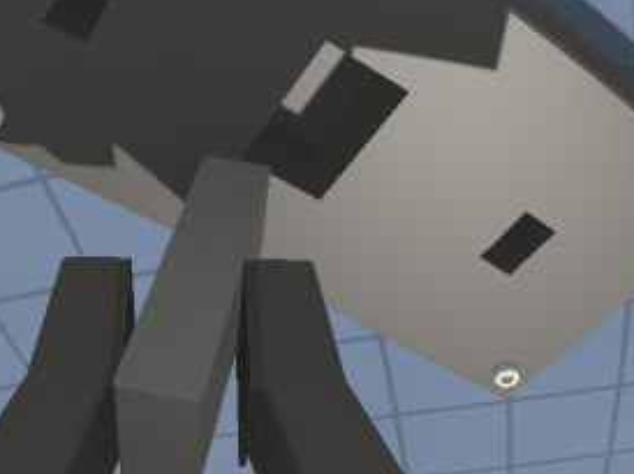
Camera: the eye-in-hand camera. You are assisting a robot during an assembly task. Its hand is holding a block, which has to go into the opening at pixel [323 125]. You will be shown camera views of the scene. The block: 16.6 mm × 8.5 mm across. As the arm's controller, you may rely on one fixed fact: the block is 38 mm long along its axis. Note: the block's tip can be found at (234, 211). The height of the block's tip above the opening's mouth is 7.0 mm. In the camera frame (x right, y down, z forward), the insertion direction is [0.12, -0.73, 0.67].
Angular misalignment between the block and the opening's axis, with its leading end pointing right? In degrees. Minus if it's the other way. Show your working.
Leading end at (234, 211)
30 mm back along its center line: (177, 382)
If it were straight, that would be at (213, 385)
The difference has a component of 35.9 px left
At about 9.53 px/mm, that's 35.9 / 9.53 = 3.8 mm
Its rear end leans asin(3.8 / 30) = 7° that way, so its leading end points right
Answer: 7

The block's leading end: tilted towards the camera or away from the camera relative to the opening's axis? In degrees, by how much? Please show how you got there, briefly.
Leading end at (234, 211)
30 mm back along its center line: (177, 382)
If it were straight, that would be at (213, 385)
The difference has a component of 1.7 px away from the camera
At about 6.25 px/mm, that's 1.7 / 6.25 = 0.3 mm
Its rear end leans asin(0.3 / 30) = 1° that way, so its leading end points towards the camera
Answer: towards, 1 deg

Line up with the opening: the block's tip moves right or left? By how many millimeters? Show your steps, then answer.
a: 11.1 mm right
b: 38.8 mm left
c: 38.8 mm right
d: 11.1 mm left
Leading end at (234, 211), opening at (323, 125)
Gap along the axis ≈ 7.0 mm
Pushed straight in, it lands at (237, 181)
Its miss has a component of 83.1 px left
Scale that way ≈ 7.48 px/mm
Offset = 83.1 / 7.48 = 11.1 mm
Answer: a

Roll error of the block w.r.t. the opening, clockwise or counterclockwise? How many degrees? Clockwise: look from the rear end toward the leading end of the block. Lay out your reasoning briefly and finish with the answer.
Across its leading end, its midline runs from (202, 206) to (265, 217)
Matched to the opening, that would run from (206, 195) to (261, 227)
So it's rolled about 26° counterclockwise
Answer: counterclockwise, 26 deg

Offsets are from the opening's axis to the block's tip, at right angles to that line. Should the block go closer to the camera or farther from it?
Closer

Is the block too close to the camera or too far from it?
Too far
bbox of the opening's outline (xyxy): [241, 41, 409, 200]
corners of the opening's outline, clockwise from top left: (326, 41), (409, 92), (319, 200), (241, 158)
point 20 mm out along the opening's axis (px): (326, 217)
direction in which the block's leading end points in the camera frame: [0.25, -0.72, 0.64]
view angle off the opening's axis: 31 deg
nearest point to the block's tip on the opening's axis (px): (324, 154)
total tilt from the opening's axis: 7 deg
